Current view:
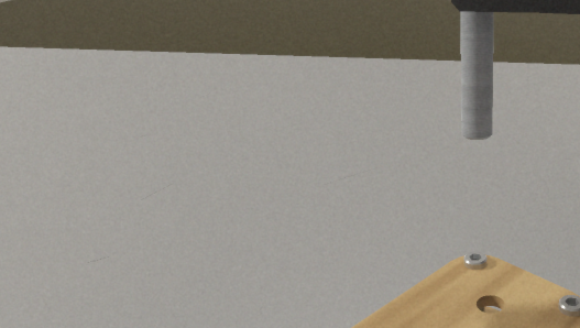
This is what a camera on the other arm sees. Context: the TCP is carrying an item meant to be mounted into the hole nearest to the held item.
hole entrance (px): (490, 304)
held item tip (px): (477, 136)
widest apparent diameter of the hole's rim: 28 px
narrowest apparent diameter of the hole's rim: 18 px
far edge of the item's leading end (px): (477, 133)
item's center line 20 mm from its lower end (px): (477, 36)
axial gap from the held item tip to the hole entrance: 42 mm
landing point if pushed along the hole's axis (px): (477, 301)
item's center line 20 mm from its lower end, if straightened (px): (476, 38)
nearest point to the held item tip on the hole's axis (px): (492, 138)

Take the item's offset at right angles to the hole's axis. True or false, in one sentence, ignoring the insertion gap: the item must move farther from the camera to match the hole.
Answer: False, it must not move farther from the camera.

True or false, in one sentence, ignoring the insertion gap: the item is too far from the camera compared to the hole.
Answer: True, it is too far from the camera.

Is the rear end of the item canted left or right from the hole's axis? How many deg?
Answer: 0°

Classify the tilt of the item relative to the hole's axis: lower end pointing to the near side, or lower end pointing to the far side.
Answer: near side

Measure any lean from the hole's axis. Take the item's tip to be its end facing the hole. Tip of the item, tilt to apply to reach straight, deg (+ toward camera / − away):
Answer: -7°
